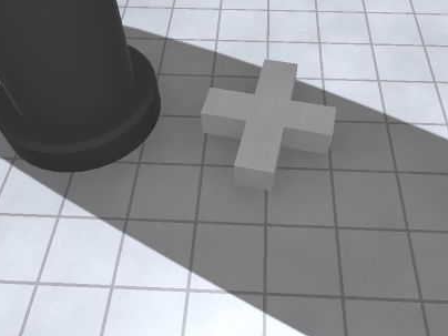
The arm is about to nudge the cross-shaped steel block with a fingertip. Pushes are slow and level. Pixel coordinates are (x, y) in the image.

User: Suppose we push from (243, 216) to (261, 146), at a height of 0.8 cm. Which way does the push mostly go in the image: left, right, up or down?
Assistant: up

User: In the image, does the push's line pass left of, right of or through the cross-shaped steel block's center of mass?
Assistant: Through it

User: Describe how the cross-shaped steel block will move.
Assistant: It slides along with almost no turn.
